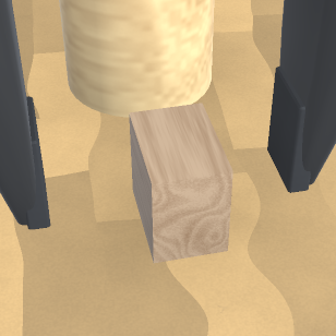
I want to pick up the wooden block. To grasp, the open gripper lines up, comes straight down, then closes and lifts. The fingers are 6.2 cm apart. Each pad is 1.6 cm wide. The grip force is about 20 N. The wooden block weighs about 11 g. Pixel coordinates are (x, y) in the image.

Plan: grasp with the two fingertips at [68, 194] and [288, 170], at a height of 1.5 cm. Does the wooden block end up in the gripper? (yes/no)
yes
